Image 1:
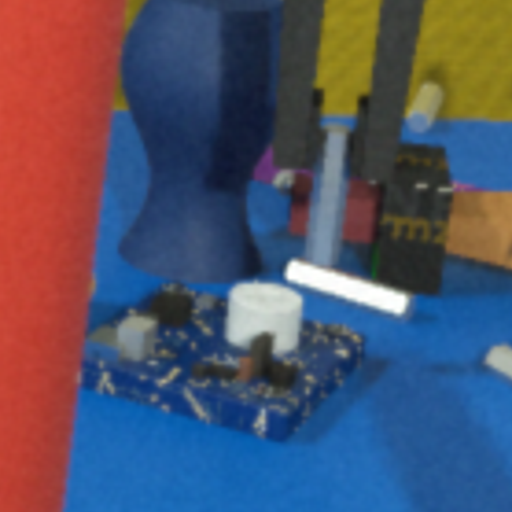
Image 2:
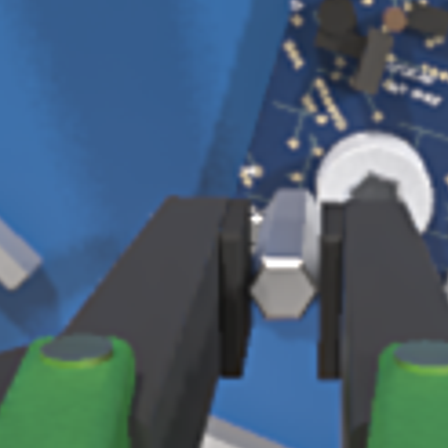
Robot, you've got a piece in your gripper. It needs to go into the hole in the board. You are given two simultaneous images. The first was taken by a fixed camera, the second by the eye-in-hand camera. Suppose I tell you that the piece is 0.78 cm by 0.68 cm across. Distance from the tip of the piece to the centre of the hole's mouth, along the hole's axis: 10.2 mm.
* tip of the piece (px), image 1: (321, 262)
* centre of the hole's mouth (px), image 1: (266, 295)
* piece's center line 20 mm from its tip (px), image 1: (331, 179)
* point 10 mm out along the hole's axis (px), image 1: (271, 254)
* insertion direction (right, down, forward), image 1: [-0.09, 0.97, 0.23]
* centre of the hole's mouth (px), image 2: (374, 202)
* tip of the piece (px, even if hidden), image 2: (293, 213)
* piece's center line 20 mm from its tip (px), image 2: (287, 257)
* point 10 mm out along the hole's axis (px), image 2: (377, 221)
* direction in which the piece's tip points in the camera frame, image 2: [-0.01, -0.31, 0.95]
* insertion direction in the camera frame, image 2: [-0.01, -0.31, 0.95]
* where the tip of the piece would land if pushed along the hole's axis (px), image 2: (295, 195)
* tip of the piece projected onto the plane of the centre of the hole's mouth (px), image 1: (315, 304)

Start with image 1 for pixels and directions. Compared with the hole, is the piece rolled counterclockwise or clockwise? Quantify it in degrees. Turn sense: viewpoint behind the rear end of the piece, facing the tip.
17° counterclockwise

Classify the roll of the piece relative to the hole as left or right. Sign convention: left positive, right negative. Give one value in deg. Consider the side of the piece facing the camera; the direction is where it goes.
-17

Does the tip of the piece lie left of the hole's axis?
no

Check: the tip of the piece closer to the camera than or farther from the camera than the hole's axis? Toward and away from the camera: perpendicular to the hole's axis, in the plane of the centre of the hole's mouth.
closer

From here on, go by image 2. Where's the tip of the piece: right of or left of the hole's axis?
left

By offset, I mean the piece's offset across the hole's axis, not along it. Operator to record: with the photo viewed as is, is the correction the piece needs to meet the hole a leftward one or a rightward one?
Rightward

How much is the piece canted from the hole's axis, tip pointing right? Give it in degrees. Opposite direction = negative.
0

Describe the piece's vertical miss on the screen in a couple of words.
Too far up
